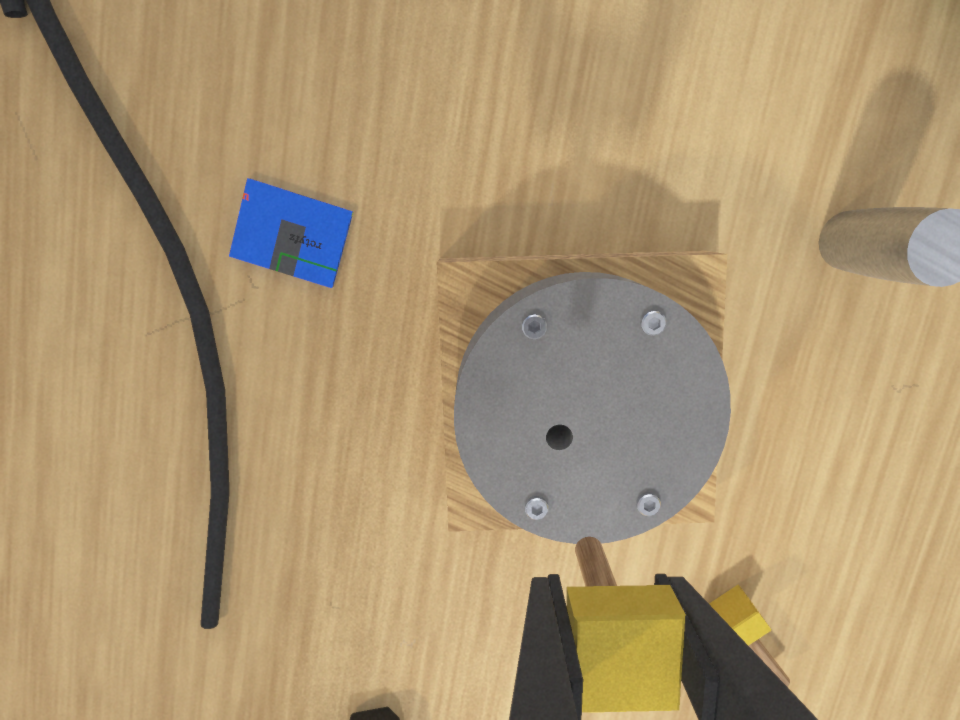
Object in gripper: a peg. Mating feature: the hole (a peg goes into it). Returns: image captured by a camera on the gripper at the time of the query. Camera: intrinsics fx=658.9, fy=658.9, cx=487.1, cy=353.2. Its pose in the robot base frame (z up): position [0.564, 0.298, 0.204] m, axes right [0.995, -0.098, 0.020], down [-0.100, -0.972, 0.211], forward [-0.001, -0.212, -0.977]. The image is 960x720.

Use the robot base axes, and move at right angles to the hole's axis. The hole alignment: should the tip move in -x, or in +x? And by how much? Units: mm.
1 mm +x
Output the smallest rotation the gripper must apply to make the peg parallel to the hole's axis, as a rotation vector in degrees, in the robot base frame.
[0, 0, 0]
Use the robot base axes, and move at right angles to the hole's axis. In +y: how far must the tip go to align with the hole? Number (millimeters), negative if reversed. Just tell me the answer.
+7
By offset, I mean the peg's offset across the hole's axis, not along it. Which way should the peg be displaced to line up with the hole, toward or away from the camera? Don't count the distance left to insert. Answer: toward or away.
toward
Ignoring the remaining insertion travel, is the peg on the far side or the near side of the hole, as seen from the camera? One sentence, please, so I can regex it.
It is on the far side.
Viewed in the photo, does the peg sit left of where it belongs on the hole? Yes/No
Yes
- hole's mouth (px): (559, 437)
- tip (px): (588, 549)
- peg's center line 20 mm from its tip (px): (608, 607)
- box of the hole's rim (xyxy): [546, 424, 572, 450]
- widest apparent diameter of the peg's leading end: 28 px
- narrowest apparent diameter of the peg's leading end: 25 px
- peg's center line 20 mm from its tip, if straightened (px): (608, 607)
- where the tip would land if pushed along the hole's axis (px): (559, 462)
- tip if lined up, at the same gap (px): (589, 516)
